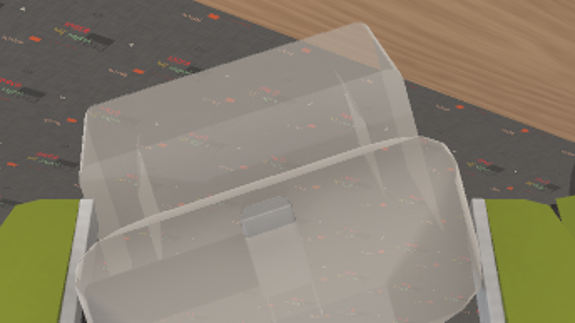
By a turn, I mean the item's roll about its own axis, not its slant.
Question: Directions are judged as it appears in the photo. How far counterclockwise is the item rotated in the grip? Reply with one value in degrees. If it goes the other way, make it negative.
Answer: 15
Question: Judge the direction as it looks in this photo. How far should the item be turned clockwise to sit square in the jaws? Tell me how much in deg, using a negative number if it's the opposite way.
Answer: 15
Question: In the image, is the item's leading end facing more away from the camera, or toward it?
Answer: Away
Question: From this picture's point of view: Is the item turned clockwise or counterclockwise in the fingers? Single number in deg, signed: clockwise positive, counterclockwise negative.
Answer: -15
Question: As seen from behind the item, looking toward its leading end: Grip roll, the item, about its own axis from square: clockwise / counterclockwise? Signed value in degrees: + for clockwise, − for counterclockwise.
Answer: -15
